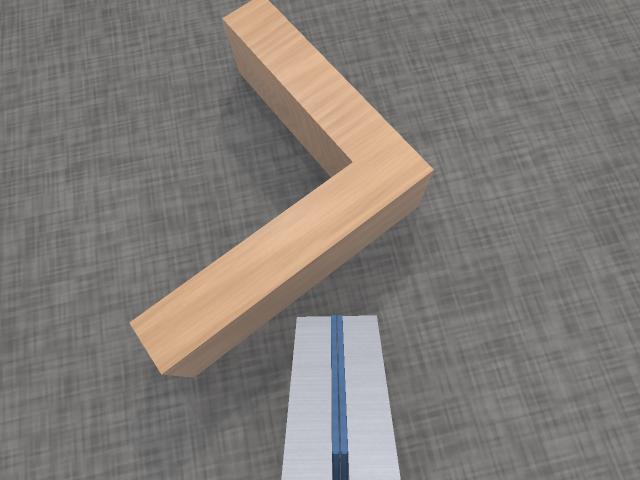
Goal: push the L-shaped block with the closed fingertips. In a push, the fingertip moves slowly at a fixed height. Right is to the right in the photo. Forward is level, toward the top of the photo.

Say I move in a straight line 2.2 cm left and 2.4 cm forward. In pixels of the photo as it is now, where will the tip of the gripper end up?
(255, 257)

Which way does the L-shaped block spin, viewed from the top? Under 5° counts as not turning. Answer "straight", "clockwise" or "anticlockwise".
clockwise

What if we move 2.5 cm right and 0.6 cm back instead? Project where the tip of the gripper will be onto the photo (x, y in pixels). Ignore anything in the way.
(439, 372)

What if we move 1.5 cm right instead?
(395, 347)
